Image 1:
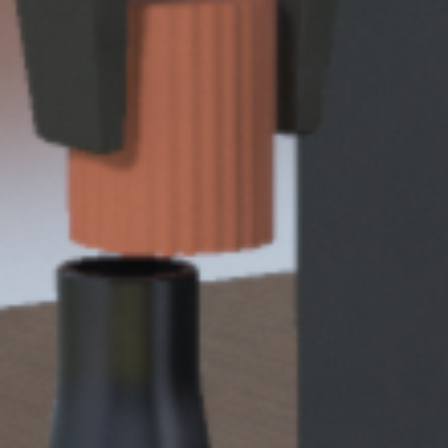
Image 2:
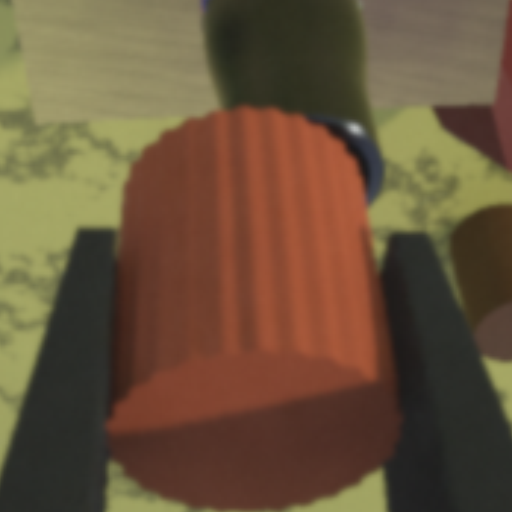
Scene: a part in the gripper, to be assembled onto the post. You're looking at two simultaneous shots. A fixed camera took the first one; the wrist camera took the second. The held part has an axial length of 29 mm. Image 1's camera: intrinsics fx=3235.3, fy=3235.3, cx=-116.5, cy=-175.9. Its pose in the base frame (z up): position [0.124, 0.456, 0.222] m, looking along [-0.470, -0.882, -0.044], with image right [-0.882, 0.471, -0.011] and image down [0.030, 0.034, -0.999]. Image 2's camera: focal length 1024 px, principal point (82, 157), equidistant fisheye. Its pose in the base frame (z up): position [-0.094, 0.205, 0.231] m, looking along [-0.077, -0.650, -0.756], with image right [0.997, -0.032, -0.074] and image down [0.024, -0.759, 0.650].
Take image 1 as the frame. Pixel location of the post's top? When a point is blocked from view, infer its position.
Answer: (127, 266)

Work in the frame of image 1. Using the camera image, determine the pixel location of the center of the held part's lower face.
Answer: (171, 237)

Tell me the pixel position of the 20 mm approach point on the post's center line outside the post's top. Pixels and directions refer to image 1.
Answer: (126, 97)

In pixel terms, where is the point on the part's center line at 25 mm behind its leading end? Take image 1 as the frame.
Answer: (170, 28)

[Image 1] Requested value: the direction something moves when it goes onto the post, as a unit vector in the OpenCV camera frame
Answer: [0.01, 1.00, 0.04]

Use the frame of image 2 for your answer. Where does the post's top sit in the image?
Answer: (305, 181)

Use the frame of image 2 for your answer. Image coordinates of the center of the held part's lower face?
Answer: (242, 202)

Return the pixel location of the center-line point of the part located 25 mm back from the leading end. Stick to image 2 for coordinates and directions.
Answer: (252, 403)

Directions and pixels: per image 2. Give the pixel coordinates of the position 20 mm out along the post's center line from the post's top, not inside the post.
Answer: (323, 330)

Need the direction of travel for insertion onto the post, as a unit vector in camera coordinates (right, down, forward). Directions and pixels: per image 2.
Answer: [0.07, -0.65, 0.76]

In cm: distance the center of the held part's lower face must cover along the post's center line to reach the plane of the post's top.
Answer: 0.27 cm

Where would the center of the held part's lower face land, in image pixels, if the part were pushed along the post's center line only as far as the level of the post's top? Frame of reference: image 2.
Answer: (241, 184)

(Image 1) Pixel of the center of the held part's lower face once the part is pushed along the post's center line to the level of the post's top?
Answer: (171, 260)

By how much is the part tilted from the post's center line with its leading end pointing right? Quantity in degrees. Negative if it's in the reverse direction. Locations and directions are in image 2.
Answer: 0.0

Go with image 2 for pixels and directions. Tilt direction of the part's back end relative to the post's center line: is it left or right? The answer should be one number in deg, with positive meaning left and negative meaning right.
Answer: 0.0

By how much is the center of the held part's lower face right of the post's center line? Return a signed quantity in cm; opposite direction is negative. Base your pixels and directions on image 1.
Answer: +0.52

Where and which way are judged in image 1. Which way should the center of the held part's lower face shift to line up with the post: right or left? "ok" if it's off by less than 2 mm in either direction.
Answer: left
